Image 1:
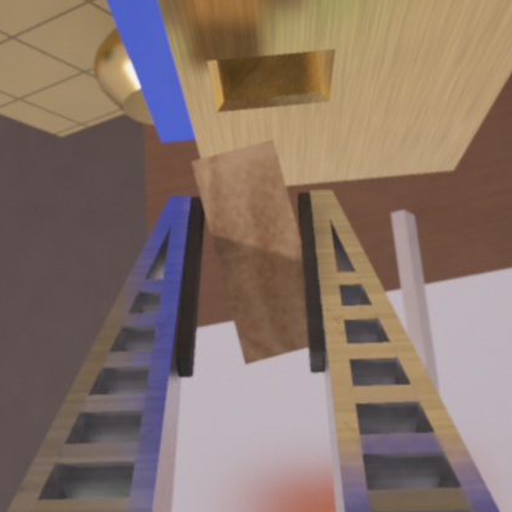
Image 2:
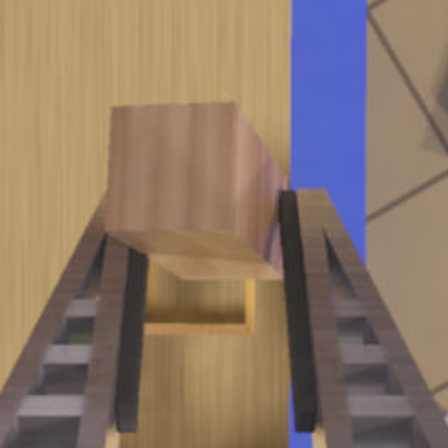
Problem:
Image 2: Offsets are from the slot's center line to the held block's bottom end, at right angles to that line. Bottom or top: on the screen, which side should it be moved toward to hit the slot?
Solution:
bottom

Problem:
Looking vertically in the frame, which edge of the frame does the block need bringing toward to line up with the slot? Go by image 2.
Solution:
The bottom edge

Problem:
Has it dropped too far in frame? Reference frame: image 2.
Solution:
No

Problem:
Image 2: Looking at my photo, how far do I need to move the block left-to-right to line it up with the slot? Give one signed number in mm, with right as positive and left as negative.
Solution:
-8.0 mm

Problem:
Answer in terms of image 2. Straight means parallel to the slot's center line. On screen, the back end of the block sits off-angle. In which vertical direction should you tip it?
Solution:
Down

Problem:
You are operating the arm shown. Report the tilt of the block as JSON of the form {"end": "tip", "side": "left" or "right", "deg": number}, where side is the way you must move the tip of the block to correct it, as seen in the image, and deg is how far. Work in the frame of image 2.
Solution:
{"end": "tip", "side": "left", "deg": 10}

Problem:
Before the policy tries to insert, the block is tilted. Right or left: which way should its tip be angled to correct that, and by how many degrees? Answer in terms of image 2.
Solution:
Left, 10 degrees

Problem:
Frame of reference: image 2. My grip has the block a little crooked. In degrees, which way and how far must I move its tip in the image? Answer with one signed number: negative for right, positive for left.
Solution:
10°
